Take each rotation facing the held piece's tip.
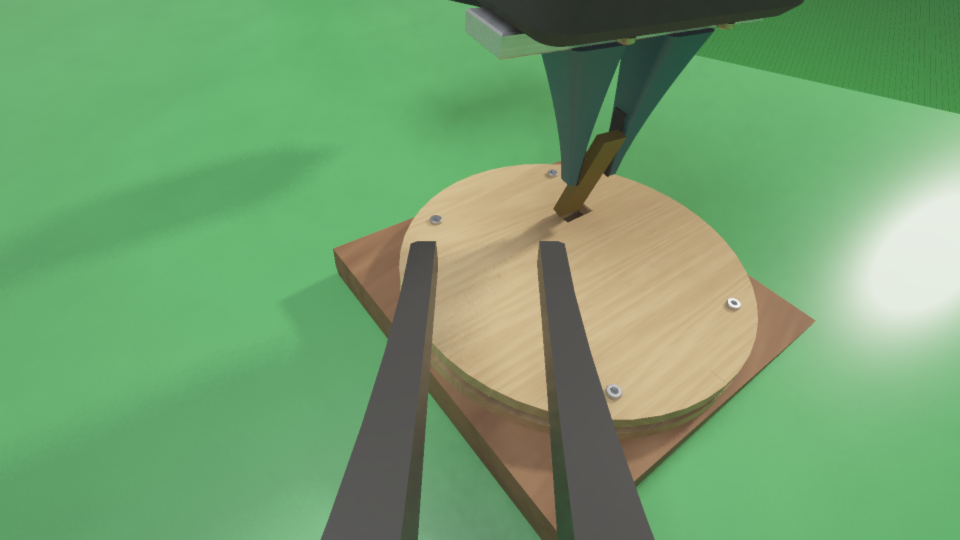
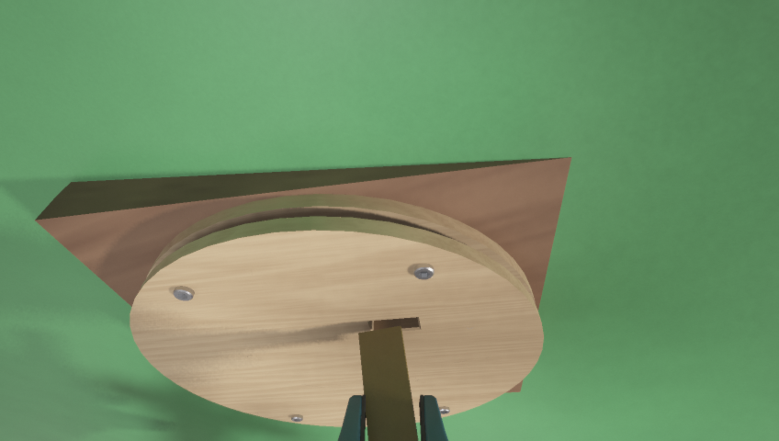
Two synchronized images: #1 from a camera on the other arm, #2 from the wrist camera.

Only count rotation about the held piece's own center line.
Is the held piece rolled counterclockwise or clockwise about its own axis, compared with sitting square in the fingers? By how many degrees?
7.0 degrees clockwise

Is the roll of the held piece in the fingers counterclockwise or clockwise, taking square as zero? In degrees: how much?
7.0 degrees clockwise

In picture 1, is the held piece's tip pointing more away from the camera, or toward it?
Away
